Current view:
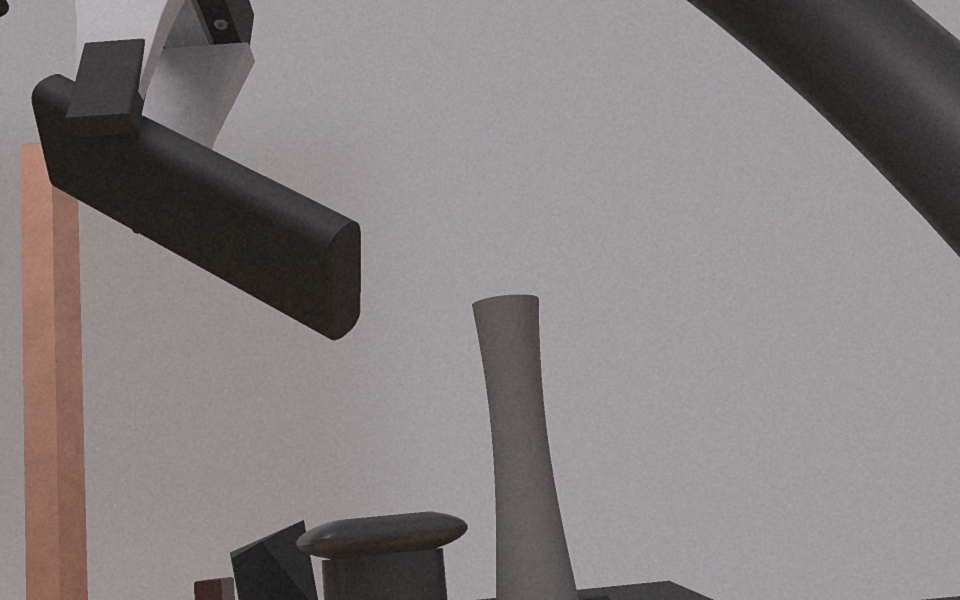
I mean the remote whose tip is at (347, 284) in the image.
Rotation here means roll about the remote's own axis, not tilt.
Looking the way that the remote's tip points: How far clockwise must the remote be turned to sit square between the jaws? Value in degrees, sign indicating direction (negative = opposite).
18
